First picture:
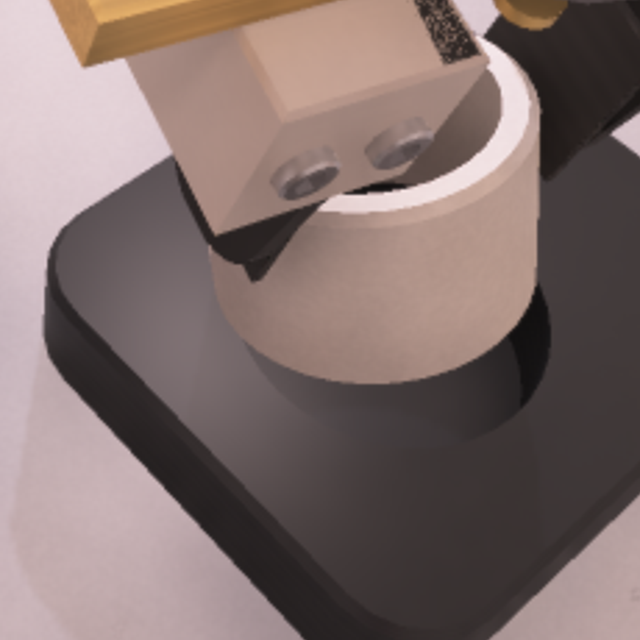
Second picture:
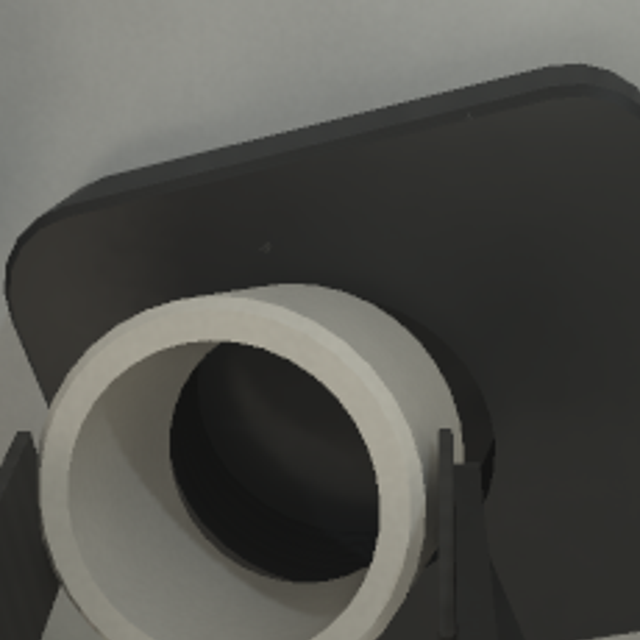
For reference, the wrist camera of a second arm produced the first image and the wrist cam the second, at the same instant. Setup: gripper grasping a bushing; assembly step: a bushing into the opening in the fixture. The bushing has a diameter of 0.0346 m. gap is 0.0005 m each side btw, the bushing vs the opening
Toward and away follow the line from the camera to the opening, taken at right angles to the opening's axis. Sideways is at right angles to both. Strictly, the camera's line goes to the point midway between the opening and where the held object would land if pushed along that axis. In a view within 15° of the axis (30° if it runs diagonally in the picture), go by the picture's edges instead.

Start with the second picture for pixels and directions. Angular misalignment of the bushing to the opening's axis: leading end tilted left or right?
Right

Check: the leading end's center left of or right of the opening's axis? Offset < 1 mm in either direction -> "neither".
Left

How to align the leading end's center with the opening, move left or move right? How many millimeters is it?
Right, 3.2 mm

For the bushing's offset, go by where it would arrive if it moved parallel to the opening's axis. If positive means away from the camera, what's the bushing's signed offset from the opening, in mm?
-1.5 mm

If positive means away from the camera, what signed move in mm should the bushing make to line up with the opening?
+1.5 mm

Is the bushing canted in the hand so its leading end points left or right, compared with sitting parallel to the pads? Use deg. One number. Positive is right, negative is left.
10

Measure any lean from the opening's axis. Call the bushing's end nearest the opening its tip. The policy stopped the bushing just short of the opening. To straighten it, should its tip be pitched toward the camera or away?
Its tip should be pitched toward the camera.

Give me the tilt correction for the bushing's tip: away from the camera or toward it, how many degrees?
Toward the camera, 13°
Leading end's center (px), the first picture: (371, 264)
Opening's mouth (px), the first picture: (391, 304)
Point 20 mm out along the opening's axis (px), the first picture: (431, 195)
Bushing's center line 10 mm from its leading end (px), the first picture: (367, 194)
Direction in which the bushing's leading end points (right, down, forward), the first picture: [0.15, 0.79, 0.60]
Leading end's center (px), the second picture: (296, 453)
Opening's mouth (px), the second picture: (330, 449)
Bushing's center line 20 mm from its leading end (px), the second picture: (228, 497)
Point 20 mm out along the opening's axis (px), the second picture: (295, 548)
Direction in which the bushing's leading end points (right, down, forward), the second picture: [0.17, -0.13, 0.98]
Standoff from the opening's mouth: 6.0 mm
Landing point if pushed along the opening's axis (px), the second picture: (306, 427)
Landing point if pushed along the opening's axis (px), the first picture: (361, 294)
